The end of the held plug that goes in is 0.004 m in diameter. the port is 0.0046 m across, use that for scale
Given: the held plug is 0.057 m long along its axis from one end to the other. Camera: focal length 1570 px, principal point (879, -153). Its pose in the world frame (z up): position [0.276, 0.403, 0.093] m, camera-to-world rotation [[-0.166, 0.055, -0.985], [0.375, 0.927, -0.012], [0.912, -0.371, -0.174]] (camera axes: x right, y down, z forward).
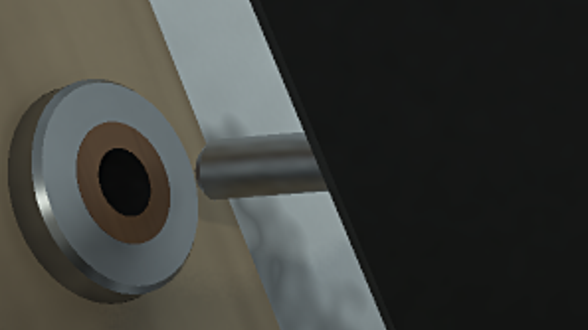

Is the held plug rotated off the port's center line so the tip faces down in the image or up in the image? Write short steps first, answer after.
Tip at (205, 170)
10 mm back along its center line: (352, 158)
If it were straight, that would be at (333, 119)
The difference has a component of 44.1 px down in the image
At about 15.18 px/mm, that's 44.1 / 15.18 = 2.9 mm
Its tail end leans asin(2.9 / 10) = 17° that way, so its tip points up in the image
Answer: up

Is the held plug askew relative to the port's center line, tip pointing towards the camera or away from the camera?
towards

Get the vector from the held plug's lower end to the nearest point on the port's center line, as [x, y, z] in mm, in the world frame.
[3.9, -1.3, 0.0]

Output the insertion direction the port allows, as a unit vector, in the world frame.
[0.00, 0.00, -1.00]

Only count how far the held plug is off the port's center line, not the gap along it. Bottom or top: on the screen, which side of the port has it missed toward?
bottom

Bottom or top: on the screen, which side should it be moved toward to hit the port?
top

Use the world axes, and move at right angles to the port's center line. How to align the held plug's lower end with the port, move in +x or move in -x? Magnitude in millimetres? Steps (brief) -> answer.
Move down in the image ≈ -1.2 mm, along [0.01, 1.00, 0.00]
Move away from the camera ≈ -3.9 mm, along [-1.00, 0.01, 0.00]
x: -1.2 × 0.01 + -3.9 × -1.0 = 3.9 mm
Answer: 3.9 mm +x

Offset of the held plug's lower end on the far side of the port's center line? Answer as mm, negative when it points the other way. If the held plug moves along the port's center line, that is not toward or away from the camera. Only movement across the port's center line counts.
3.9

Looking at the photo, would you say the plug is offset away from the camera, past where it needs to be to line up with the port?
Yes

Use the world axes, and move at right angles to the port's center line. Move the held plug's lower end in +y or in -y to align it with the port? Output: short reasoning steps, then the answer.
Move down in the image ≈ -1.2 mm, along [0.01, 1.00, 0.00]
Move away from the camera ≈ -3.9 mm, along [-1.00, 0.01, 0.00]
y: -1.2 × 1.0 + -3.9 × 0.01 = -1.2 mm
Answer: -y
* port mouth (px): (124, 182)
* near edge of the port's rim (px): (101, 191)
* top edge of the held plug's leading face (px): (204, 149)
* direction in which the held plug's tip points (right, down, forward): [-1.00, 0.09, 0.05]
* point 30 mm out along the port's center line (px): (531, 18)
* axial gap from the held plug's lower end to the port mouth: 2.9 mm
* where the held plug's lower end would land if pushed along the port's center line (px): (169, 184)
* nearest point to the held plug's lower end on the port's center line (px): (162, 167)
